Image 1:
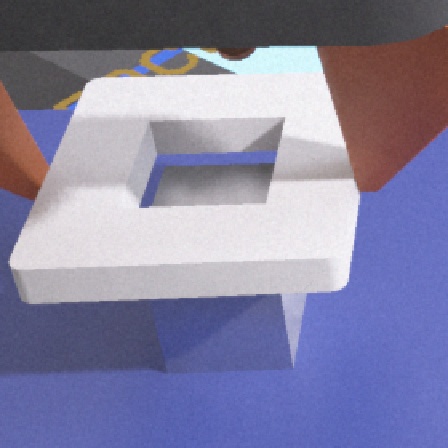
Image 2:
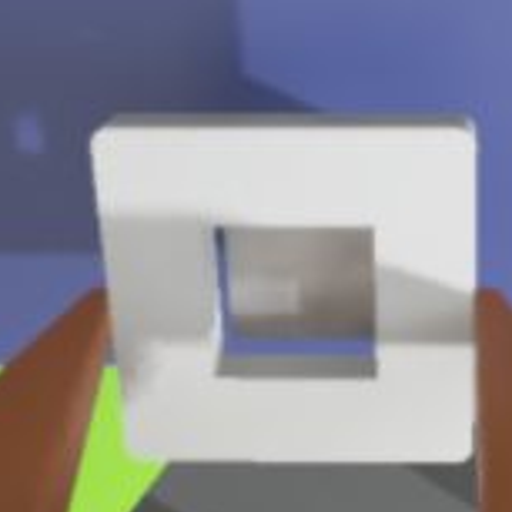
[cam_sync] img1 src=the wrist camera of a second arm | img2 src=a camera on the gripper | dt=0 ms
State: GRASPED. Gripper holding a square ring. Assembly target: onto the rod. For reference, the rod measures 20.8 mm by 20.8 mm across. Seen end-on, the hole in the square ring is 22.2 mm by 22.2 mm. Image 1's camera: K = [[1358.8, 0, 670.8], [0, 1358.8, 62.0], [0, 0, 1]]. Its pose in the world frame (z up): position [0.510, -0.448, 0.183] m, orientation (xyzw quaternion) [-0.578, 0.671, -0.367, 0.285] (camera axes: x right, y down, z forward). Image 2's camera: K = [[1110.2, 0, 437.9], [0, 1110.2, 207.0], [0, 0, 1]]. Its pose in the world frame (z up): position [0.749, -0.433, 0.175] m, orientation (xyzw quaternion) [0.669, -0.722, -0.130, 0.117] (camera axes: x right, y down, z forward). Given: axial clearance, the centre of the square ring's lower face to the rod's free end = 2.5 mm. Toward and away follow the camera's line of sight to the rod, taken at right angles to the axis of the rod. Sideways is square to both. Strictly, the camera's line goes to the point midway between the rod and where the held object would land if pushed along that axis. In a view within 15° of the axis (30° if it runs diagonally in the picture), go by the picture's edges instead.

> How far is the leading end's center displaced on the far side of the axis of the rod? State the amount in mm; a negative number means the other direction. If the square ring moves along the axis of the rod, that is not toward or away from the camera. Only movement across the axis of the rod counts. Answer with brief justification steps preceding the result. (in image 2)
Image 2: leading end at (298, 281), rod at (302, 271)
Image 1: leading end at (212, 194), rod at (217, 204)
Let g be the gap along the axis, d the offset away from image 2's camera, and s the offset to the right in image 2
s ≈ -0.1 mm
In image 2 it looks 1.5 mm out along the axis: 0.41 g + 0.91 d = 1.5
In image 1 it looks 1.7 mm out along the axis: 0.78 g - 0.52 d - 0.35 s = 1.7
Solving: g = 2.5 mm, d = 0.5 mm
So: +0.5
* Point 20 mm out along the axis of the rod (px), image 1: (197, 106)
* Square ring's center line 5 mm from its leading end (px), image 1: (207, 171)
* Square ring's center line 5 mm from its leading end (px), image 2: (293, 297)
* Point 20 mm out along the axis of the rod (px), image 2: (283, 336)
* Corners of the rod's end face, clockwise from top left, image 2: (222, 200), (376, 201), (378, 338), (232, 338)
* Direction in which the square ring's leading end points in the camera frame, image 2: [0.01, -0.35, 0.94]
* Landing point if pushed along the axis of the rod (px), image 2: (300, 274)
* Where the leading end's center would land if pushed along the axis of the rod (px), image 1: (214, 206)
